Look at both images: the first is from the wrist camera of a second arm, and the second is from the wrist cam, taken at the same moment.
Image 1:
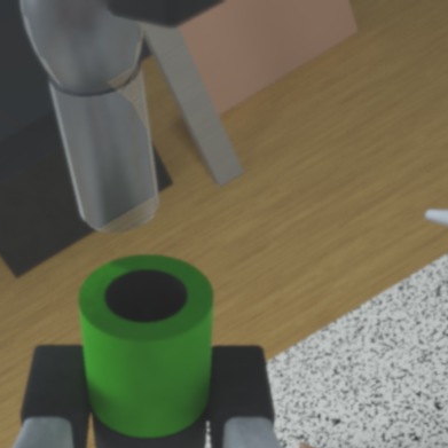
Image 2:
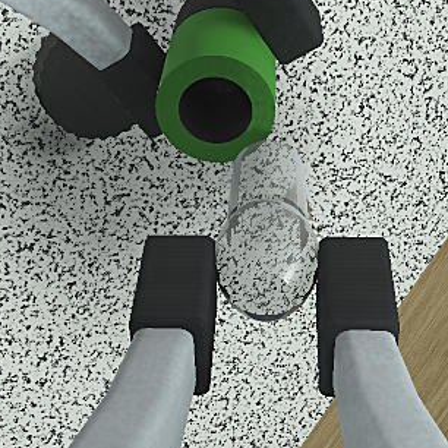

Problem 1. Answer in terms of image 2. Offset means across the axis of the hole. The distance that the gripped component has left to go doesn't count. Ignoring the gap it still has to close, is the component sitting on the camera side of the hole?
No
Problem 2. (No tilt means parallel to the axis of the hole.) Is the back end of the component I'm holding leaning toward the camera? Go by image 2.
Yes.
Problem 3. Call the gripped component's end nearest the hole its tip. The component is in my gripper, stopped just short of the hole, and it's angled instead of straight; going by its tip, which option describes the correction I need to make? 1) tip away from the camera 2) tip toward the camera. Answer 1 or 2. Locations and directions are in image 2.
2
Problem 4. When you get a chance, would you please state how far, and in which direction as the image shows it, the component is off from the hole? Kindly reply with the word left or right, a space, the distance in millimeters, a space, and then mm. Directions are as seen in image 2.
right 10 mm
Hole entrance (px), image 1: (146, 294)
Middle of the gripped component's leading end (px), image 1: (119, 207)
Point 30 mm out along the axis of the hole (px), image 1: (140, 115)
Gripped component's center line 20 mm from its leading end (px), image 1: (99, 96)
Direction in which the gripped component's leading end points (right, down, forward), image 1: [0.09, 0.63, 0.77]
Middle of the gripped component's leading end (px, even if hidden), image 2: (268, 172)
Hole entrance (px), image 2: (215, 110)
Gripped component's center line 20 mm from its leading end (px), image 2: (267, 220)
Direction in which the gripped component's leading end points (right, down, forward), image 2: [-0.01, -0.43, 0.90]
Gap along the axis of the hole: 9 mm
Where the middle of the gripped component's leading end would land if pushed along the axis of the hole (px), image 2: (269, 148)
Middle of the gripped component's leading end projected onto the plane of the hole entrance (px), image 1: (122, 251)
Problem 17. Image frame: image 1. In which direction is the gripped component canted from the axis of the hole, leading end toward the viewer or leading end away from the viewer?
Away
